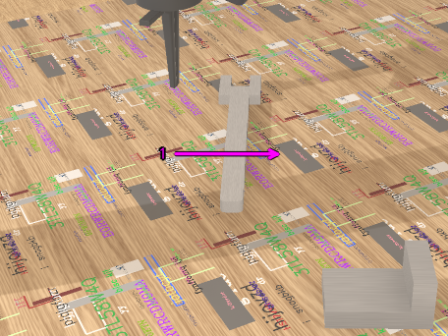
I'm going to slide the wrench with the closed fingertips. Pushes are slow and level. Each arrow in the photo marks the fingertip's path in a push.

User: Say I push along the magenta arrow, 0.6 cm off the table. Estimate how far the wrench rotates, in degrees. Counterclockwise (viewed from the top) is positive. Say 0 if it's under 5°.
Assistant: 26
